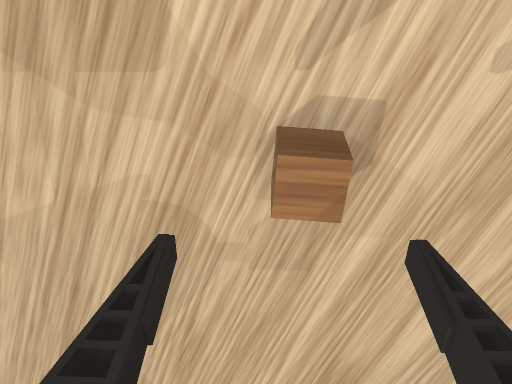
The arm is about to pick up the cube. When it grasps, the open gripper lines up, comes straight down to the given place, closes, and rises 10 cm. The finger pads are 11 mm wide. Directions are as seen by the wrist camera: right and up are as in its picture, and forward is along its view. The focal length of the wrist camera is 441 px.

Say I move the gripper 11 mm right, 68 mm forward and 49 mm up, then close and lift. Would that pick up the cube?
Yes.

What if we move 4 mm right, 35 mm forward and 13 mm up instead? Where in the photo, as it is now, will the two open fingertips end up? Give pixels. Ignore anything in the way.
[200, 207] and [389, 211]

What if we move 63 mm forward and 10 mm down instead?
[198, 250] and [363, 253]

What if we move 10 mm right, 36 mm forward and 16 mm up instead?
[212, 201] and [400, 205]

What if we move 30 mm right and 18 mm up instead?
[257, 198] and [489, 203]

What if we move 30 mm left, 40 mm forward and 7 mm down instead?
[126, 251] and [310, 255]

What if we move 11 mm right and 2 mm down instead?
[207, 251] and [438, 256]

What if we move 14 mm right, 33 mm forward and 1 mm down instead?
[221, 239] and [412, 243]

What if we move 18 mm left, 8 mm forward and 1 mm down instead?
[134, 245] and [352, 250]
